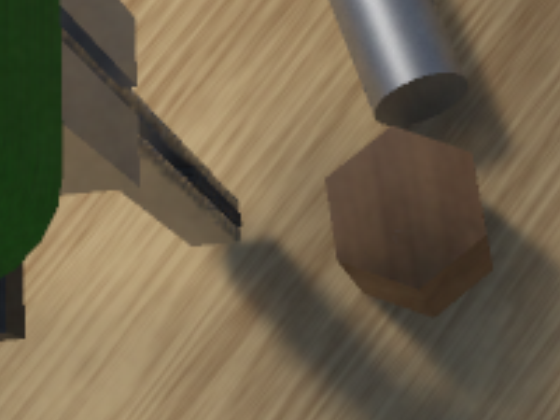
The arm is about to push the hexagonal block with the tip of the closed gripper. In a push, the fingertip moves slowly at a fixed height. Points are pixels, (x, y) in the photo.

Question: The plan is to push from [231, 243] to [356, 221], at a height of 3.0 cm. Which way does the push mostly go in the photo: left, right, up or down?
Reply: right

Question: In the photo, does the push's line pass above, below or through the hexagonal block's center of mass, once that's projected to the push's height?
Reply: Through it

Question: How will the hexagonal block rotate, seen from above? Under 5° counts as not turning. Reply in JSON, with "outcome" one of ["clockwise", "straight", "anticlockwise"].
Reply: {"outcome": "straight"}
